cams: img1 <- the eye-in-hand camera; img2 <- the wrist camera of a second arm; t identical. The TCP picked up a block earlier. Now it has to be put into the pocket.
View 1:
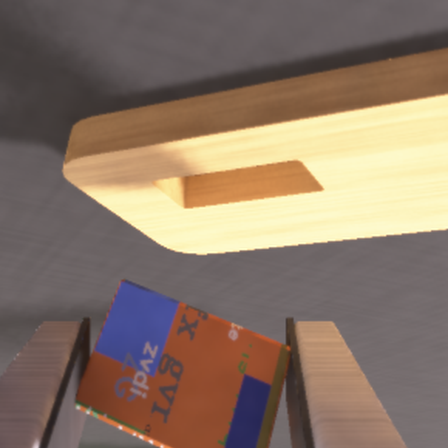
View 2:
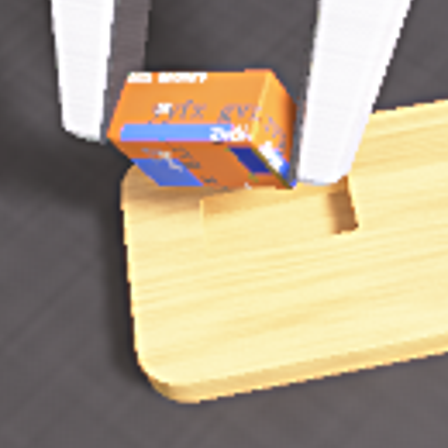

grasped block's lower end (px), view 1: (206, 316)
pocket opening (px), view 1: (237, 186)
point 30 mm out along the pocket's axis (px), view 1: (232, 353)
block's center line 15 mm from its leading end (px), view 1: (176, 410)
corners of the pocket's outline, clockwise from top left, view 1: (149, 181), (299, 159), (326, 190), (184, 209)
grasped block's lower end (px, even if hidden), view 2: (235, 156)
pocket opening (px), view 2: (278, 214)
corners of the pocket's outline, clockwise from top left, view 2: (198, 198), (346, 171), (359, 230), (206, 258)
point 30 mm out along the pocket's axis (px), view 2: (258, 134)
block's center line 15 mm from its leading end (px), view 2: (200, 117)
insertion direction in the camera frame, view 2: [-0.01, 0.50, 0.86]
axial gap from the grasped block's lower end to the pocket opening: 24.0 mm
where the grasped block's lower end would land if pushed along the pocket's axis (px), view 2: (252, 218)
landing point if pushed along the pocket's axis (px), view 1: (213, 189)
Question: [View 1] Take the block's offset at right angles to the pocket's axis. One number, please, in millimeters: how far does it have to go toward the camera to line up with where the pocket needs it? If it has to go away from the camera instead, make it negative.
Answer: +2.3 mm
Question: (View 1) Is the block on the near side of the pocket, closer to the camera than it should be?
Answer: No
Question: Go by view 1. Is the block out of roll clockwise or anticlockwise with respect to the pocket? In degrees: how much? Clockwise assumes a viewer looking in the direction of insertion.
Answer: clockwise, 25°
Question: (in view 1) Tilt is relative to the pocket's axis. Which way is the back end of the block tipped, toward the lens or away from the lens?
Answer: Away from the lens
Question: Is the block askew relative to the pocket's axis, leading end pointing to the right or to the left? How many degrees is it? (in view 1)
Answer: right, 17°
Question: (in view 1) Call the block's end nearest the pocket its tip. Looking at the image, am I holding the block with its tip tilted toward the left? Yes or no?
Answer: No
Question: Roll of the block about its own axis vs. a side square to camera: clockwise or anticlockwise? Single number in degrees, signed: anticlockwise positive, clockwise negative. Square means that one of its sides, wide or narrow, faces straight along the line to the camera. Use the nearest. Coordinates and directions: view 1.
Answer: 4
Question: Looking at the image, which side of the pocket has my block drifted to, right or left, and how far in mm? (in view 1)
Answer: Left, 5.2 mm
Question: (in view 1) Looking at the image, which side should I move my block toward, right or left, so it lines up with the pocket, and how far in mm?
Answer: Right, 5.2 mm
